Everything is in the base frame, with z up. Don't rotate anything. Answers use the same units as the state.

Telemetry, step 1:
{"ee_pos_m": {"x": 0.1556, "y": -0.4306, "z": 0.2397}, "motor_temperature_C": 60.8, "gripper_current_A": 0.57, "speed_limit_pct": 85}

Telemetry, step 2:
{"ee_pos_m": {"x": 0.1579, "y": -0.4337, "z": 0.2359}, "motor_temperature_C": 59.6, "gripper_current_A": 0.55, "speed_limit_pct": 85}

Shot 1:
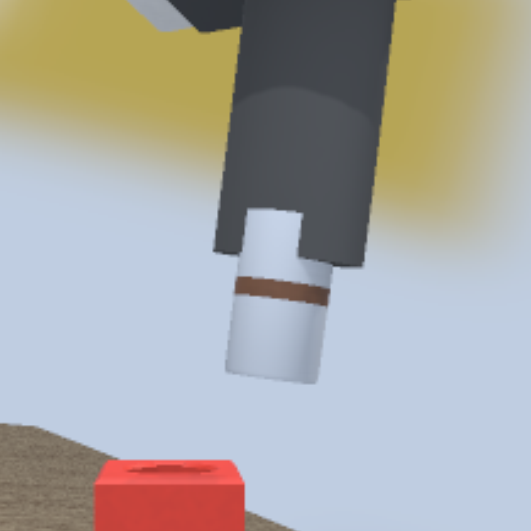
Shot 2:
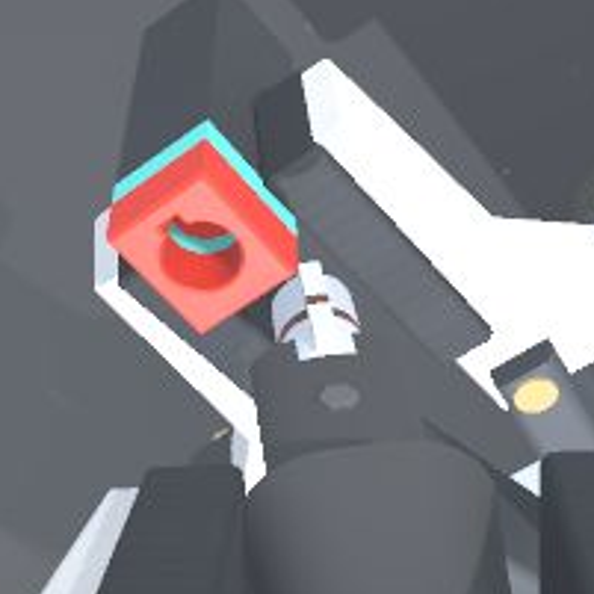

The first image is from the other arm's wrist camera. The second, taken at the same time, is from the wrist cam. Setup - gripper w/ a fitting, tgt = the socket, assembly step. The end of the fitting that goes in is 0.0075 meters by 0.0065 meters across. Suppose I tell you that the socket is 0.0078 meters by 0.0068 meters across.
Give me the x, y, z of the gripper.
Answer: {"x": 0.1579, "y": -0.4337, "z": 0.2359}
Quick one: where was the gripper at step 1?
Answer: {"x": 0.1556, "y": -0.4306, "z": 0.2397}
